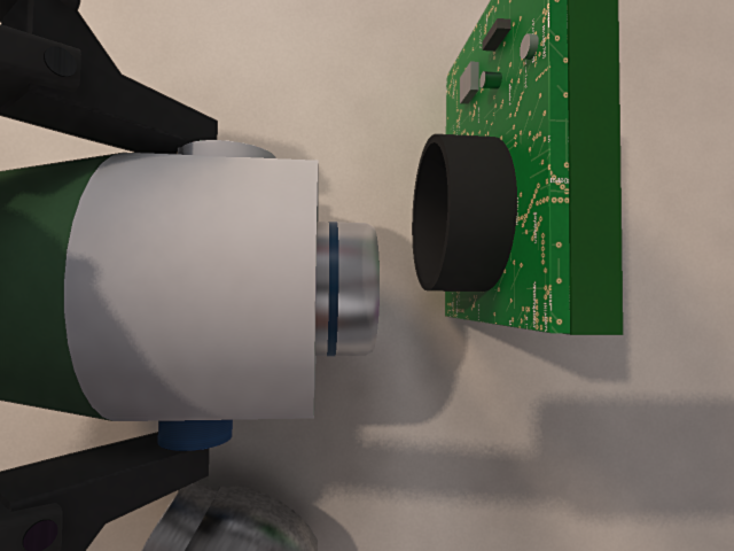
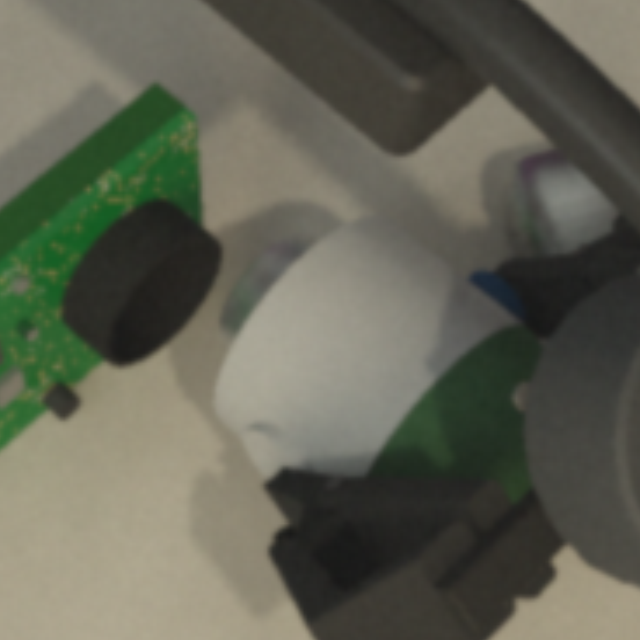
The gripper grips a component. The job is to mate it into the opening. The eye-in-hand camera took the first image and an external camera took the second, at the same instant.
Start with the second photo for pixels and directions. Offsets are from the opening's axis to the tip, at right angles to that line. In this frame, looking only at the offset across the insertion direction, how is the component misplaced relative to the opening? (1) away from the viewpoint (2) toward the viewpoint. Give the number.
1

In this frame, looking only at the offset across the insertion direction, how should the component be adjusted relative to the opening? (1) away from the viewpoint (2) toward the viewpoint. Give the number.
2

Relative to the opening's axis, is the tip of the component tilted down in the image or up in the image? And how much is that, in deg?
0°
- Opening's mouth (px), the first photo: (427, 214)
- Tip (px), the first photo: (371, 289)
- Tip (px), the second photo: (265, 286)
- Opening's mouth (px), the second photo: (164, 301)
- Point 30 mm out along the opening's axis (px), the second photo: (260, 383)
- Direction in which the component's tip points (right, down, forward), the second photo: [-0.71, -0.59, 0.39]
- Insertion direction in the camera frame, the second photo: [-0.71, -0.59, 0.39]
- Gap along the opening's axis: 14 mm
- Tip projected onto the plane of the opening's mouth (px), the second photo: (221, 251)
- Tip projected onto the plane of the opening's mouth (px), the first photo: (427, 290)

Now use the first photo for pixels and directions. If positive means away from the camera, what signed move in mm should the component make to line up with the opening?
+2 mm

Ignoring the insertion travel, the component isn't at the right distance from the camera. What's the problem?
It's too close to the camera.
